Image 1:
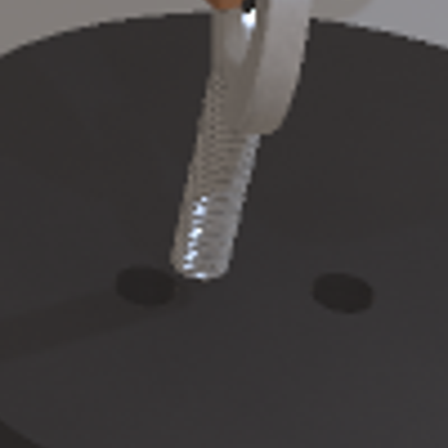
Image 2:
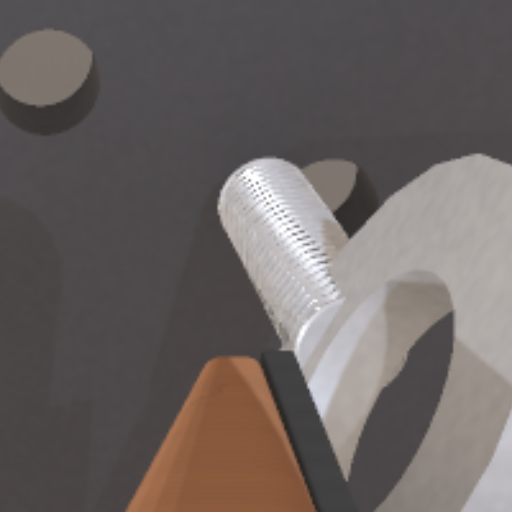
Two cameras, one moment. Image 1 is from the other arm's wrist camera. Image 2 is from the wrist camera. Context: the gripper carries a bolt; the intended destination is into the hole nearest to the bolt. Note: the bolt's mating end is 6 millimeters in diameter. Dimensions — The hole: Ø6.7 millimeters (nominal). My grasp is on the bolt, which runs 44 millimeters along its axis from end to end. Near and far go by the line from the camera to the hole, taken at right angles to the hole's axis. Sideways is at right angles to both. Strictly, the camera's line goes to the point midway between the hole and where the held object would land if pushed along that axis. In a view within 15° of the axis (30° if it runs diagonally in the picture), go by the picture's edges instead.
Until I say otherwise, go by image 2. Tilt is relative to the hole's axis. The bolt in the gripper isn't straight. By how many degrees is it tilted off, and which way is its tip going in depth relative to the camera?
2°, tip away from the camera
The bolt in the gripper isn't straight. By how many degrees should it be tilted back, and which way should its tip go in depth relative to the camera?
2°, tip toward the camera
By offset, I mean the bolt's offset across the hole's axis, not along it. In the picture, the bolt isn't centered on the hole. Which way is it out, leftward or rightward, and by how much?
Leftward, 3 mm
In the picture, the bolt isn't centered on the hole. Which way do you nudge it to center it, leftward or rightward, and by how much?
Rightward, 3 mm
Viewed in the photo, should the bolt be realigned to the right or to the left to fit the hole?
Right
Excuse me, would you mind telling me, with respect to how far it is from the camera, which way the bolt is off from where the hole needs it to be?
Too near the camera
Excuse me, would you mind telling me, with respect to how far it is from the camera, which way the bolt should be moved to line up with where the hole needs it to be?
Farther from the camera
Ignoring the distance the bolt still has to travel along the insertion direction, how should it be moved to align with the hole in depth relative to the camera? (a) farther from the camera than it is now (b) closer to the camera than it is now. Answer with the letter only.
a
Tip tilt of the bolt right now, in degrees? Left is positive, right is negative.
+2°
